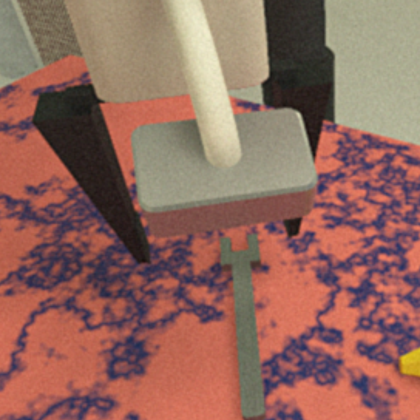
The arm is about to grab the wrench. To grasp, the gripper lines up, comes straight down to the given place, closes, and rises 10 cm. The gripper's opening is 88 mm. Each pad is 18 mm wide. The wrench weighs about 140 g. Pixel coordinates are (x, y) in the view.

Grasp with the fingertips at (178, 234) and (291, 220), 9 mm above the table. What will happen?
The fingers miss it, and close on air.
